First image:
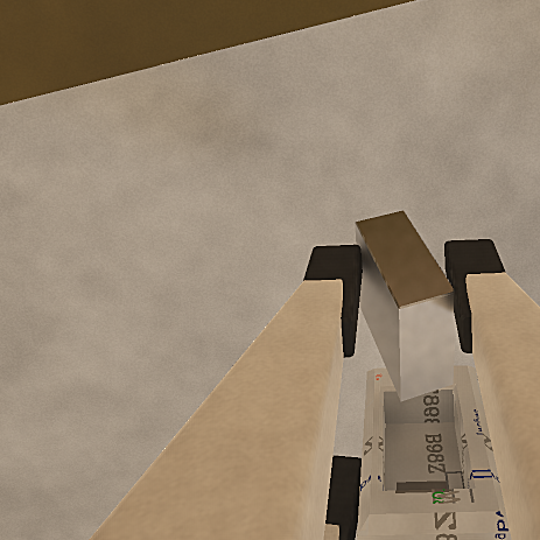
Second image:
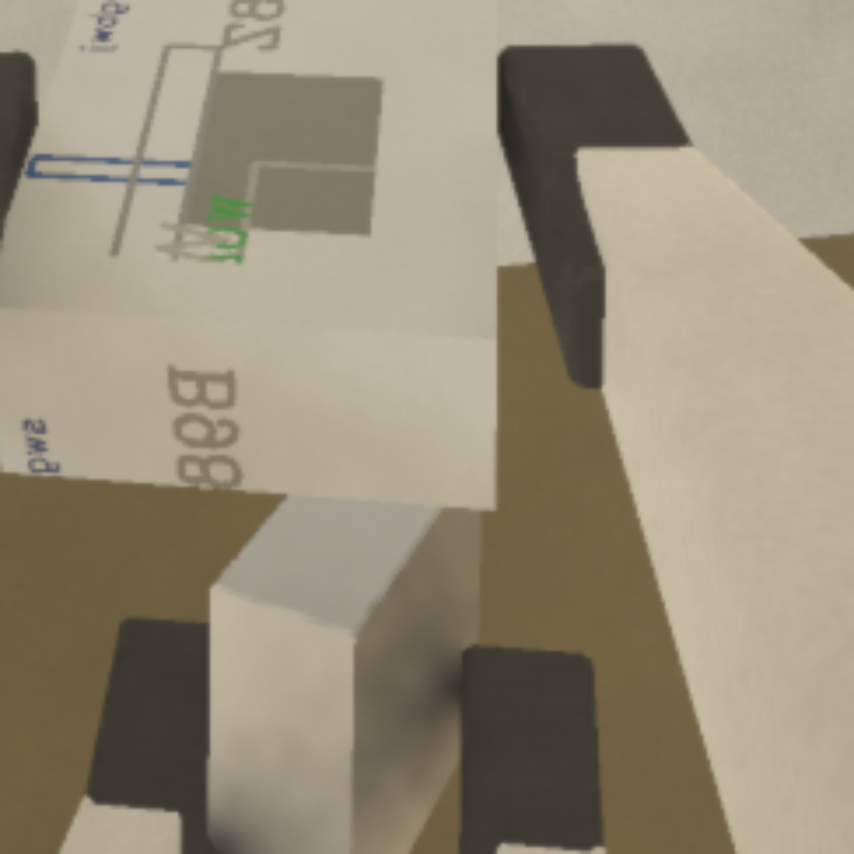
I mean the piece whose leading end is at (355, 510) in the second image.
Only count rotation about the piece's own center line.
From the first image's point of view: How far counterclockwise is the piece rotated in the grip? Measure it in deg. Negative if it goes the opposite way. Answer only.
+19
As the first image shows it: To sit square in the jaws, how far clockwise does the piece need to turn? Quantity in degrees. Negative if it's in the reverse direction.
+19
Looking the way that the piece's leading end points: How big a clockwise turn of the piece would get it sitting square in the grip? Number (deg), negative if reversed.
+19
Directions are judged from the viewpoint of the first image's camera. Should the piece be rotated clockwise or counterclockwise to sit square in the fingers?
Clockwise
